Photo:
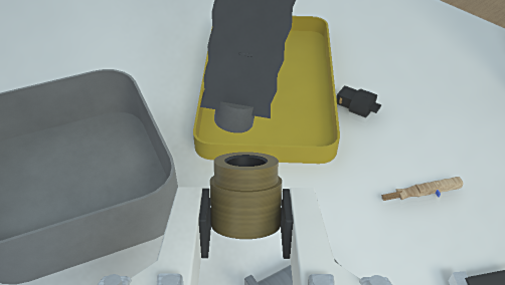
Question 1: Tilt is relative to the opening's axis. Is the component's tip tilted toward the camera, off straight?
No.

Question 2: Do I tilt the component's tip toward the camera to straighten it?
Yes.

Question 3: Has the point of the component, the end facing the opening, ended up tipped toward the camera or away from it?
Away from it

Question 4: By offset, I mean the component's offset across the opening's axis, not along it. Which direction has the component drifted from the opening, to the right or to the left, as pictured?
It has drifted to the left.

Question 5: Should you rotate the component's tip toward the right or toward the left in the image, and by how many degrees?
Toward the right, 9°

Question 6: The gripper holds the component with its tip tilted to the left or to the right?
The tip is tilted to the left.

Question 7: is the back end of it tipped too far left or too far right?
right
